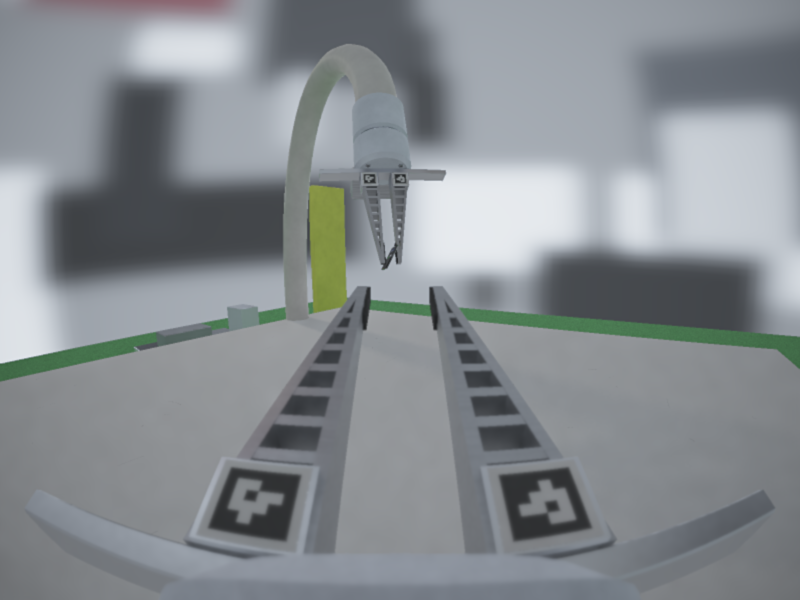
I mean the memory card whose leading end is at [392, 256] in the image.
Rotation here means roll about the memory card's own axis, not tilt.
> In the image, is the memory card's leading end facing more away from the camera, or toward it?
toward
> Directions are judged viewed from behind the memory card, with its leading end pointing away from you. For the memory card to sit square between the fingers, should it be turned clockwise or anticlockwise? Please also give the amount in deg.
29° clockwise
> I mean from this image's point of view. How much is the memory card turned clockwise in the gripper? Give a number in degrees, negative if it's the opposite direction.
+29
